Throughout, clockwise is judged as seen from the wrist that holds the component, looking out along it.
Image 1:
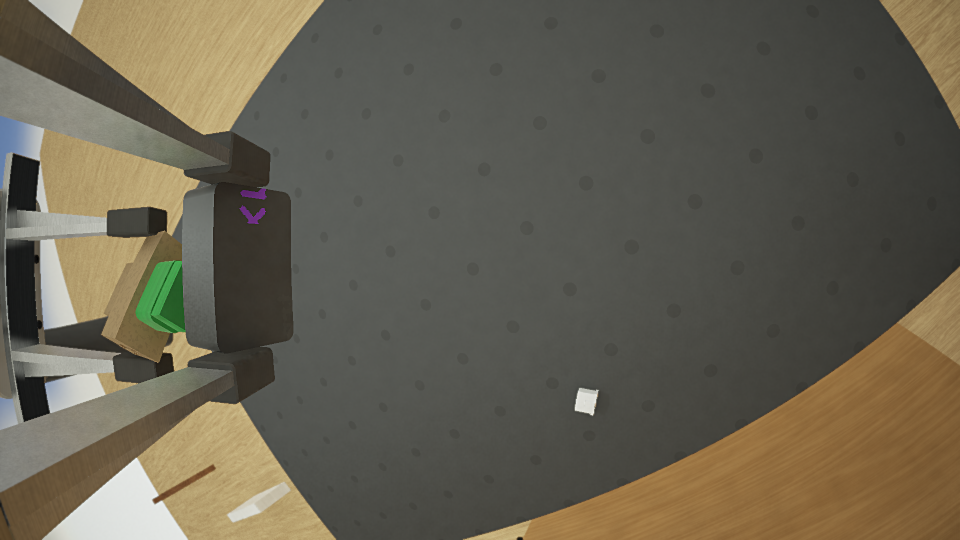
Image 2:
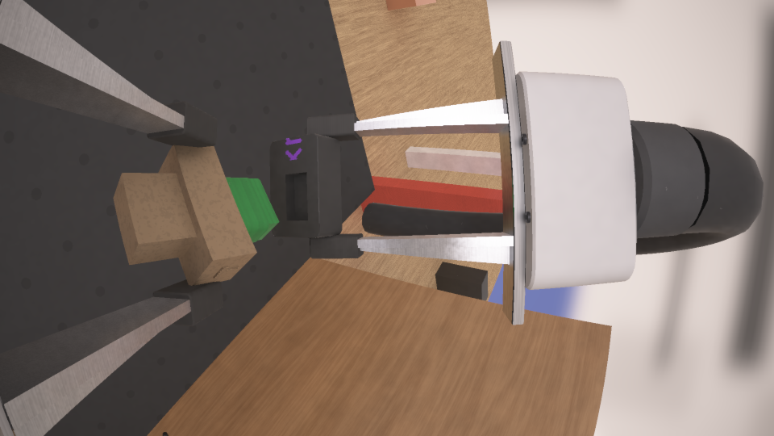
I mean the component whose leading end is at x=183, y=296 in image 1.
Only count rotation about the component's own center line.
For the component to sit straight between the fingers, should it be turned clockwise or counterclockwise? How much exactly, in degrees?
Clockwise, 32 degrees
